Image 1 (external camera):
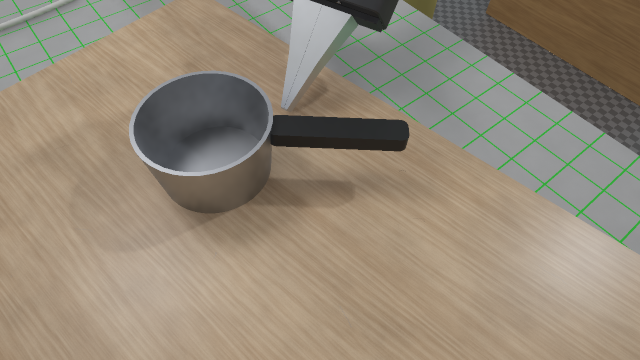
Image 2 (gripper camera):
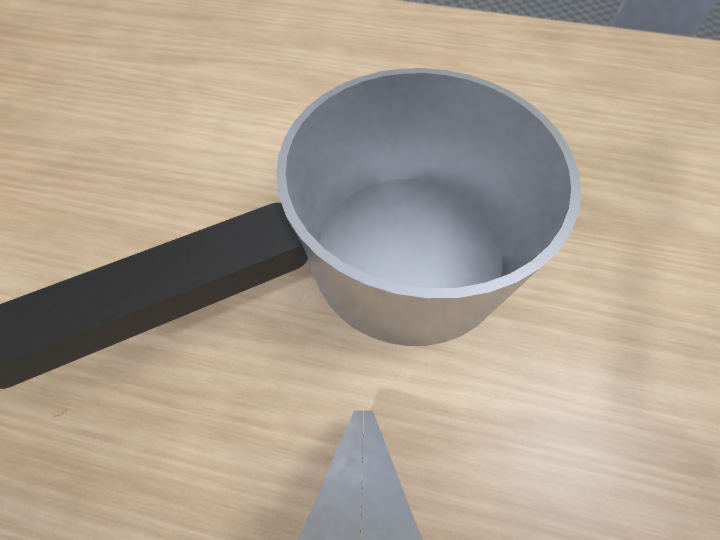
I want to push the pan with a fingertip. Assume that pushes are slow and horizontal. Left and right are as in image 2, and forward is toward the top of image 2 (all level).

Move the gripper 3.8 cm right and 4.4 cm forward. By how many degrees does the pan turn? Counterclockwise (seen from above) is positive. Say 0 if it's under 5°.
13

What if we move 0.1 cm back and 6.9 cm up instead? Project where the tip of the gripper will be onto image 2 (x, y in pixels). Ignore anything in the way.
[364, 377]

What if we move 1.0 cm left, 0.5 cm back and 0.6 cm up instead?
[335, 432]
